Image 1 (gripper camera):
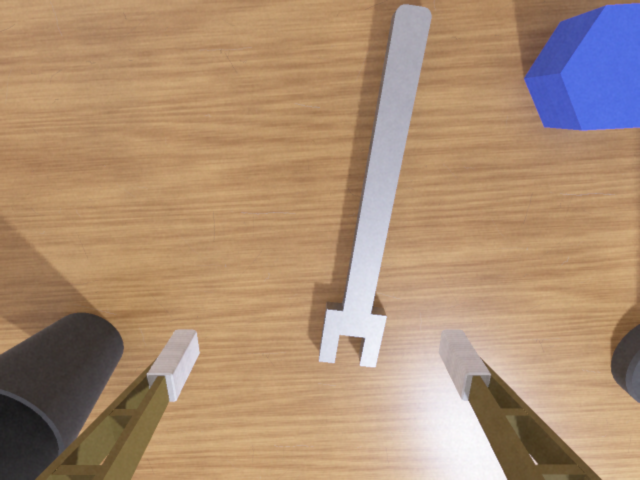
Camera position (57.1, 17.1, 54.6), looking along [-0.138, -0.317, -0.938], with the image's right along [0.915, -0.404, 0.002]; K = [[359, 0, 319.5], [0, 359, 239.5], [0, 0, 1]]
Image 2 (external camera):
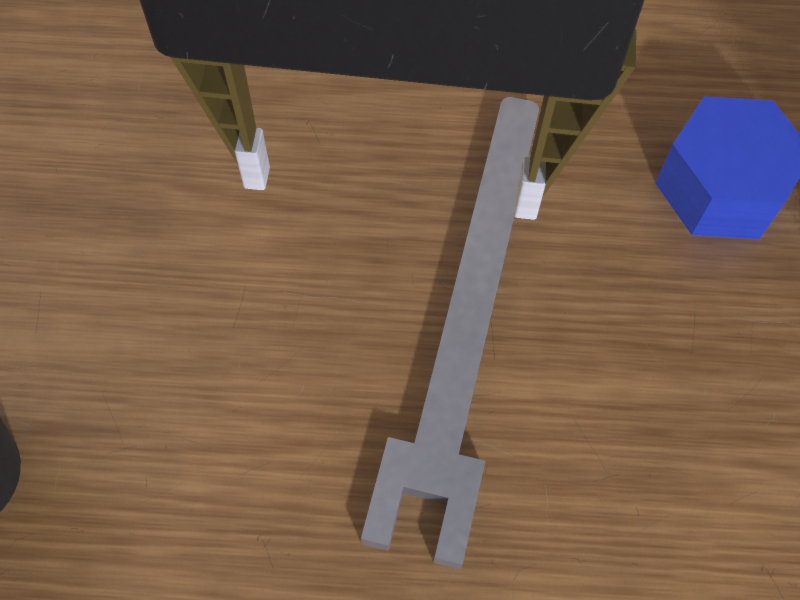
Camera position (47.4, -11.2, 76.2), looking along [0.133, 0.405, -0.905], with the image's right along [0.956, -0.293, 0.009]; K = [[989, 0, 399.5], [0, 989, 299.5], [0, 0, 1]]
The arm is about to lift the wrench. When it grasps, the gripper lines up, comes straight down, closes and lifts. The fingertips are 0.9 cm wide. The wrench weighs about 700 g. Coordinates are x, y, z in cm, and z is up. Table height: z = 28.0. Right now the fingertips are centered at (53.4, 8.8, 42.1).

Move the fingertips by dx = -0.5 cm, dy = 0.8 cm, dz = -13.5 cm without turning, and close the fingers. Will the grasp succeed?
No

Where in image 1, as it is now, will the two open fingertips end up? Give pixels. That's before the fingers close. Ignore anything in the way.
(243, 227) and (375, 228)

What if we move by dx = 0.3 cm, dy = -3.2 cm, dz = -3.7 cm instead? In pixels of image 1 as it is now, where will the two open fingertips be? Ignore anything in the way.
(255, 342) and (440, 342)

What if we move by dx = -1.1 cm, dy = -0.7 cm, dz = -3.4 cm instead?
(207, 319) and (401, 319)
